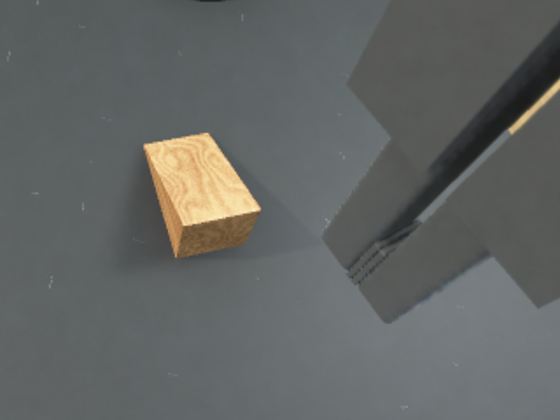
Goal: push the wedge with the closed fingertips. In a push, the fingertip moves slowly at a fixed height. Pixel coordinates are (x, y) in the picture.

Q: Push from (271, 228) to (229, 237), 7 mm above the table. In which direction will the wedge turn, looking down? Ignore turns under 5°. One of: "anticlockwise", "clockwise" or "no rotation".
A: clockwise
